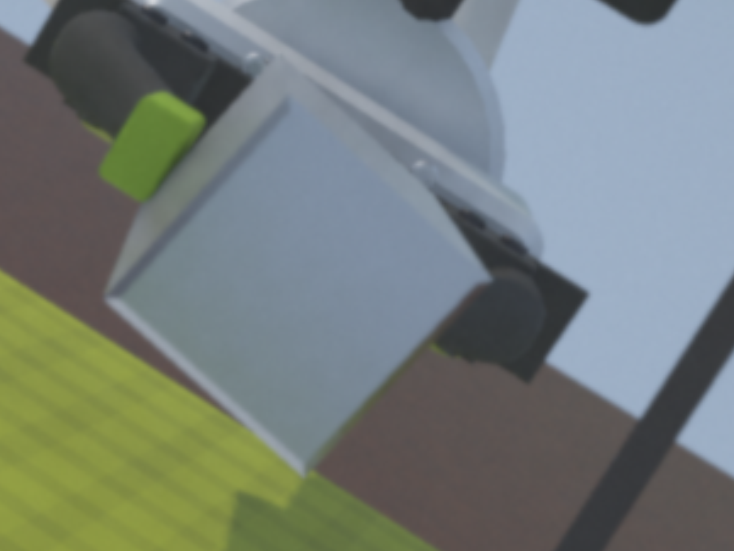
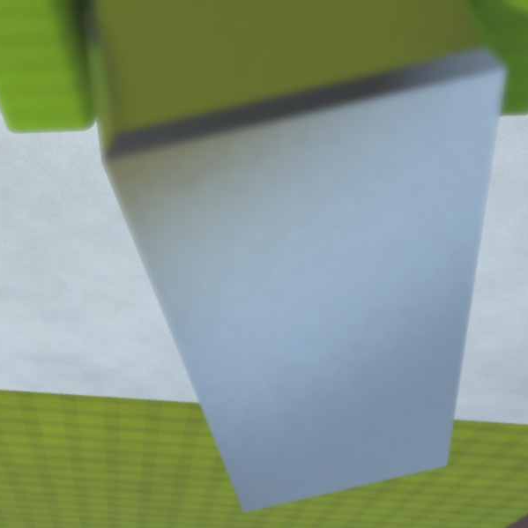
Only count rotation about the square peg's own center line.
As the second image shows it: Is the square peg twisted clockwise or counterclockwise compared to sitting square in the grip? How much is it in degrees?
counterclockwise, 10 degrees
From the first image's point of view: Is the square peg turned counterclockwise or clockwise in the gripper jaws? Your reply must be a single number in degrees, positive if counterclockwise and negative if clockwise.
-10
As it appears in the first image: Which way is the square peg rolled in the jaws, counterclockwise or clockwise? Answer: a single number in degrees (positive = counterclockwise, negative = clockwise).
-10
